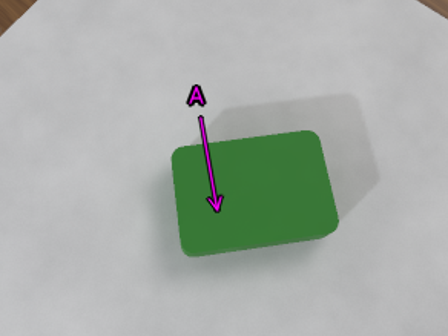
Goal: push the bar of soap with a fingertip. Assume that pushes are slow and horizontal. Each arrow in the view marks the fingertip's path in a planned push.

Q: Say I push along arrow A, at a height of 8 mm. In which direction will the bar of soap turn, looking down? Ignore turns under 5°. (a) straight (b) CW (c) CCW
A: c
